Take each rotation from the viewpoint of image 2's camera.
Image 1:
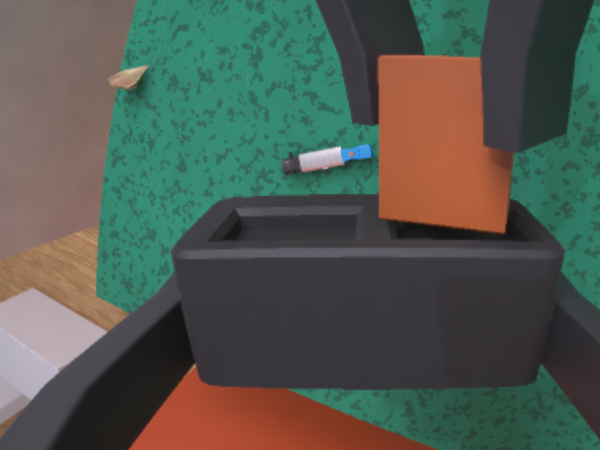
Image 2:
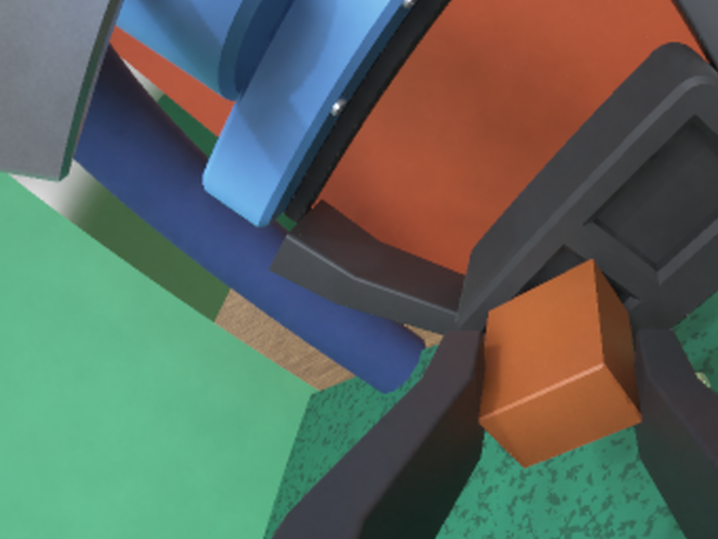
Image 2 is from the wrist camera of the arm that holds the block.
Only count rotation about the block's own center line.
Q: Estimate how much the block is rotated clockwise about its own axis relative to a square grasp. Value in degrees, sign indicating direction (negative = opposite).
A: -31
